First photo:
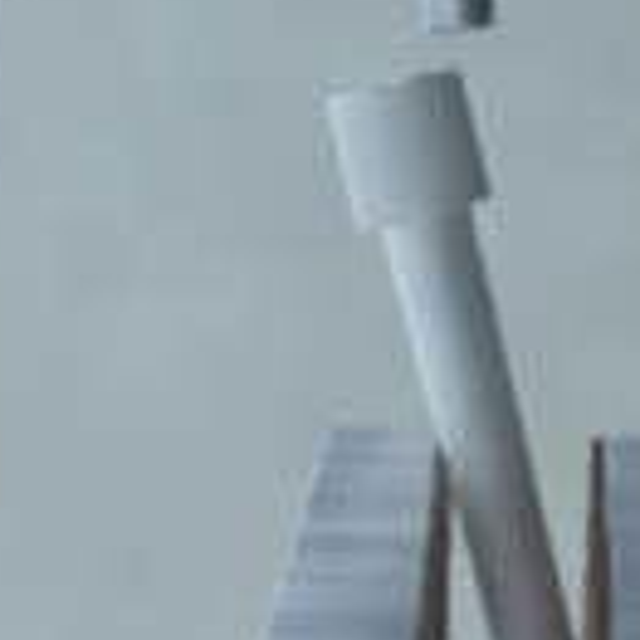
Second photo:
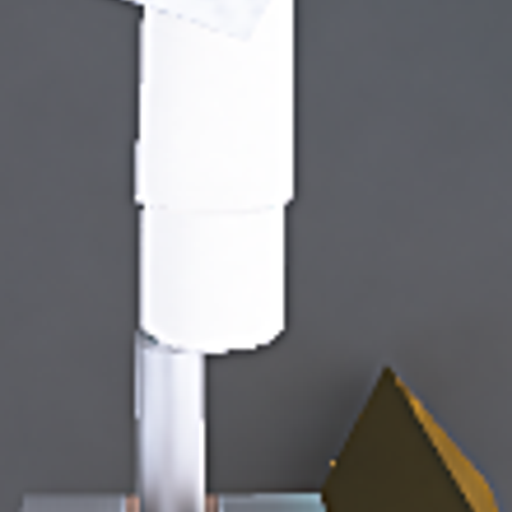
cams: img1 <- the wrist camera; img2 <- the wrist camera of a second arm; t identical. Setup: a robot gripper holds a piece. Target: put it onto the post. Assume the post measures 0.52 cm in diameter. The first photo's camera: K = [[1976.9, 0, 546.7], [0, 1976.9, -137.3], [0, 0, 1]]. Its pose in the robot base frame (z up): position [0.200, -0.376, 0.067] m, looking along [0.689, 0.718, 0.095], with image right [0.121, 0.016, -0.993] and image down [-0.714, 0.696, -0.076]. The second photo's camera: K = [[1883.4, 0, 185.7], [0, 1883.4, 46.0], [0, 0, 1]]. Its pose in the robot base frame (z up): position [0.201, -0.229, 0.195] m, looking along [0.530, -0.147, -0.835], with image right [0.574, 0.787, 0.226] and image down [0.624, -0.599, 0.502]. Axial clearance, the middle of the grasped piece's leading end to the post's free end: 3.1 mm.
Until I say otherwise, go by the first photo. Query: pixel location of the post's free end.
[462, 32]
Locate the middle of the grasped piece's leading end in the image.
[392, 82]
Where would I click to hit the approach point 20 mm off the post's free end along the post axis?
[490, 310]
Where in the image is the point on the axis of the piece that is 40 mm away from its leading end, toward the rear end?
[528, 620]
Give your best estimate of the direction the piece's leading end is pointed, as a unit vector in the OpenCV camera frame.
[-0.25, -0.97, 0.07]
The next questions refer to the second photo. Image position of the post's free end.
[168, 330]
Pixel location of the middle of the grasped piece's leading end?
[211, 327]
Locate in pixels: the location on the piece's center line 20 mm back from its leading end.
[216, 58]
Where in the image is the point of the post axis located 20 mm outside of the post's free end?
[166, 84]
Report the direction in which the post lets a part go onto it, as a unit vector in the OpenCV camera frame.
[0.01, 0.94, 0.34]
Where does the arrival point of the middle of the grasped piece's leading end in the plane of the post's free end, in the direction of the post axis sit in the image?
[211, 364]
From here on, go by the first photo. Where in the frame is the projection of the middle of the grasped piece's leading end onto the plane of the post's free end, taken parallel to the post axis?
[388, 41]
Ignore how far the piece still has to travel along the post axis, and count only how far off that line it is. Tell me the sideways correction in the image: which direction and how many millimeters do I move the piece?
Right, 5.4 mm
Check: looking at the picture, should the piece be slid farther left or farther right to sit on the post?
Farther right
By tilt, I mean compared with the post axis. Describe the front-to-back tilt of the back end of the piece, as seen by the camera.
Leaning away from the camera
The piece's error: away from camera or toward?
Away from the camera.
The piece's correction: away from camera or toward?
Toward the camera.
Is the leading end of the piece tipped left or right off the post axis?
Left
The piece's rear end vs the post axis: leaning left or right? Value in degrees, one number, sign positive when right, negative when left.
9
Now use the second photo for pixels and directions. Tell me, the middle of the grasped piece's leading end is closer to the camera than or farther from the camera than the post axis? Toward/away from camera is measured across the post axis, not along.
Closer
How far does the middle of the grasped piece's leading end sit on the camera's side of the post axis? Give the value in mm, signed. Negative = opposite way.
5.2
